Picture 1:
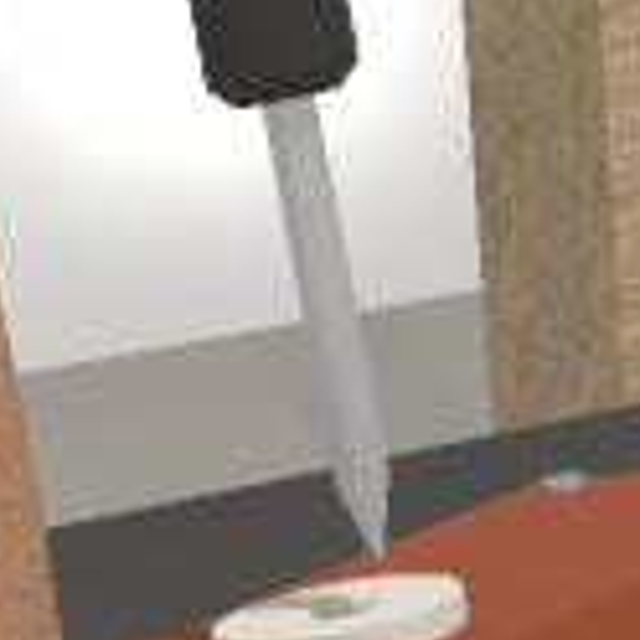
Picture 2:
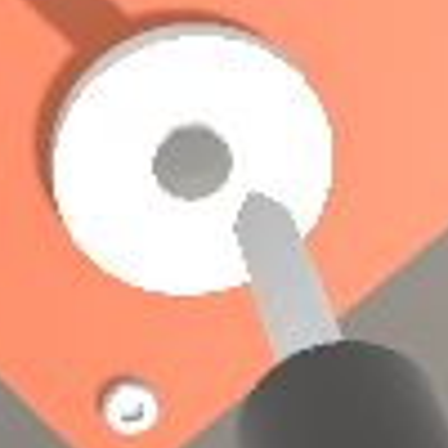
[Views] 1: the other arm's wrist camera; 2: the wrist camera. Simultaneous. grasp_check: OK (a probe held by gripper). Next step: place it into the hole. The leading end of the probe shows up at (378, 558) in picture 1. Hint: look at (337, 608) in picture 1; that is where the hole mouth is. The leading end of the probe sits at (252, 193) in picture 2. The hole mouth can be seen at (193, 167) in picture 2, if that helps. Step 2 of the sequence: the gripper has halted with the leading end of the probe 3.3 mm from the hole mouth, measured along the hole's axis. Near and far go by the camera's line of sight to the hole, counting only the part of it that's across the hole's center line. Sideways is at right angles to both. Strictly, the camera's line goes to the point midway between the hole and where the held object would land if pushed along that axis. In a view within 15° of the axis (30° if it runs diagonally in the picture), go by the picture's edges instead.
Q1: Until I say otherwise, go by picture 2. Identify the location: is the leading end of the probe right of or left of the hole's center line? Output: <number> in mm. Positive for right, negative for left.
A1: 3.2
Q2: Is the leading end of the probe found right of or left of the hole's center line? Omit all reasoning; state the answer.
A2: right
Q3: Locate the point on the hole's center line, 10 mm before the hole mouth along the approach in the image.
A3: (215, 227)
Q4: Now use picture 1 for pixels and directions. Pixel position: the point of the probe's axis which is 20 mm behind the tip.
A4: (330, 313)
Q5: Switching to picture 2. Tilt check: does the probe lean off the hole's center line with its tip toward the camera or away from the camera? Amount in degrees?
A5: 4° away
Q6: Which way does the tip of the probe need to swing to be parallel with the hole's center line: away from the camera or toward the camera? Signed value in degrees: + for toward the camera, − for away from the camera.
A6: 4
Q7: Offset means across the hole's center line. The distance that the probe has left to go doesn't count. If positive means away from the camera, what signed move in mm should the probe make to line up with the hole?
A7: -1.9 mm
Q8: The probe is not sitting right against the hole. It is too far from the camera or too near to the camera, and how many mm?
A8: Too far from the camera, by 1.9 mm.
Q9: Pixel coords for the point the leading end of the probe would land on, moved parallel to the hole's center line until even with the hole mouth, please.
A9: (244, 173)
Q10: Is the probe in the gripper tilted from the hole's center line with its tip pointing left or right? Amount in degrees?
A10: 1° right
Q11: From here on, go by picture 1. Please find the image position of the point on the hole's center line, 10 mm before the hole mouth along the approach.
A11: (319, 485)
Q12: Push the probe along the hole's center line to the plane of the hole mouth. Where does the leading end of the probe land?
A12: (384, 599)
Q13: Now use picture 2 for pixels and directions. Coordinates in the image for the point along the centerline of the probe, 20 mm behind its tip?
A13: (293, 306)
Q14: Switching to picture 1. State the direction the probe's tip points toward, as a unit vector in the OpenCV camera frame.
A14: [0.20, 0.98, -0.01]
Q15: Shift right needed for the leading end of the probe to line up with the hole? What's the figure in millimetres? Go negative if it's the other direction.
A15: -3.7
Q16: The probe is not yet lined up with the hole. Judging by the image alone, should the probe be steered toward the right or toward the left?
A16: Toward the left
